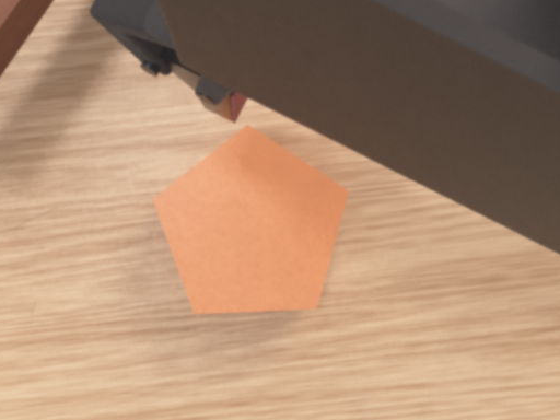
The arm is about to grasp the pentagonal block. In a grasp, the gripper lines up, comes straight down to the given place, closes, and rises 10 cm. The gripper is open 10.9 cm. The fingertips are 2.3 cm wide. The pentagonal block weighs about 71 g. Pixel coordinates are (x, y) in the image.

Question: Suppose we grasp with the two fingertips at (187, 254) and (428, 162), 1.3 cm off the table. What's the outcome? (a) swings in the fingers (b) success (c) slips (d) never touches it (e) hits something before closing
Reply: e
